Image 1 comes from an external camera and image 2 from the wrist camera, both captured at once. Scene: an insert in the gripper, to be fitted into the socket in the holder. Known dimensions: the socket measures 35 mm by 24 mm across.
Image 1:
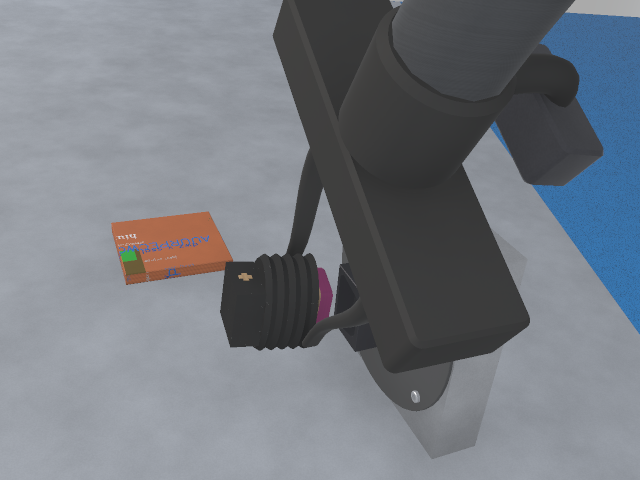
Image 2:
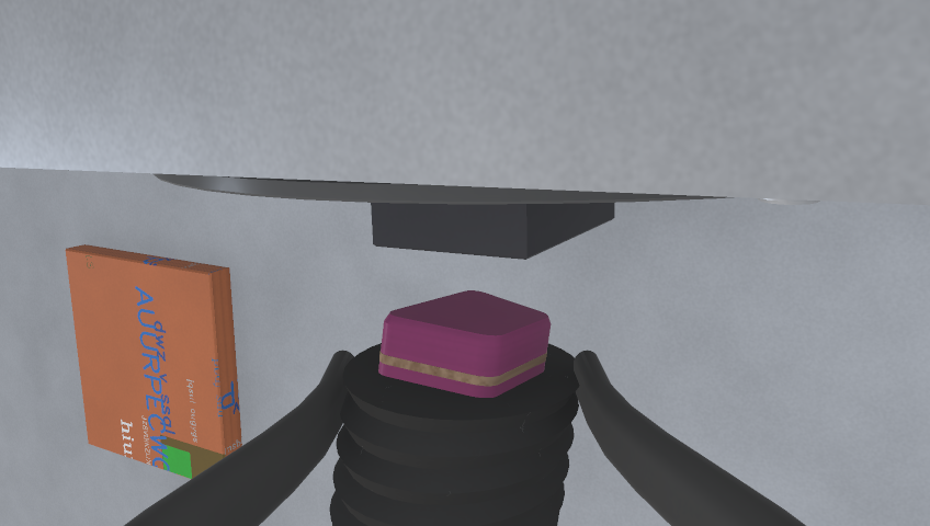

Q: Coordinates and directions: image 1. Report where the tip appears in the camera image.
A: (324, 300)

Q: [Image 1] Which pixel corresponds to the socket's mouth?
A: (346, 308)

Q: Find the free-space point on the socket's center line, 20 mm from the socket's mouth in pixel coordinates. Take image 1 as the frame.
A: (314, 314)

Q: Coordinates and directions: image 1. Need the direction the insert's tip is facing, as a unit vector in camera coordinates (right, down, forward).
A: [0.94, 0.00, 0.33]

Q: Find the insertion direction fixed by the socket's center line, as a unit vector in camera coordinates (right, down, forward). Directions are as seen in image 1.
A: [0.91, -0.15, 0.38]

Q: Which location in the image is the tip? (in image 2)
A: (477, 312)

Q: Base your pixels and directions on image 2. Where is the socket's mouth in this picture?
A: (501, 232)

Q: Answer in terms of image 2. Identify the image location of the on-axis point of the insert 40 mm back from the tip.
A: (451, 507)

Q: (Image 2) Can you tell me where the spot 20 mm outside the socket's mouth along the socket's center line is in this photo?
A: (503, 333)

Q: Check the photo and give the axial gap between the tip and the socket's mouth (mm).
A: 14.1 mm

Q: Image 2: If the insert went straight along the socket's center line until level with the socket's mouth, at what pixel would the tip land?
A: (475, 238)

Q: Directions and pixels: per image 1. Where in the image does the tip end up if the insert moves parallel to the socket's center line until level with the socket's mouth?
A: (346, 296)

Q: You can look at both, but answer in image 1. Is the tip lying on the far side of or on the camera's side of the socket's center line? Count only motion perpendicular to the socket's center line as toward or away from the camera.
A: camera's side

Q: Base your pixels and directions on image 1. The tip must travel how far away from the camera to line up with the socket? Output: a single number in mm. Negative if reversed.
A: 3.4

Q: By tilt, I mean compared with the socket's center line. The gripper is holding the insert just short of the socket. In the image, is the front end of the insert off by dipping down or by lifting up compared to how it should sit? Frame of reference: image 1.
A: down

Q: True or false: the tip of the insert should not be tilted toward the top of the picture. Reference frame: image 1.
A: False

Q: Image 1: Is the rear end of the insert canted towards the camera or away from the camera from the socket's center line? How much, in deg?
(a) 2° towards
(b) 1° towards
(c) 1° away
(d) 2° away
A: d

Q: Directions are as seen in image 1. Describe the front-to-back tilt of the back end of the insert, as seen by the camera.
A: Leaning away from the camera
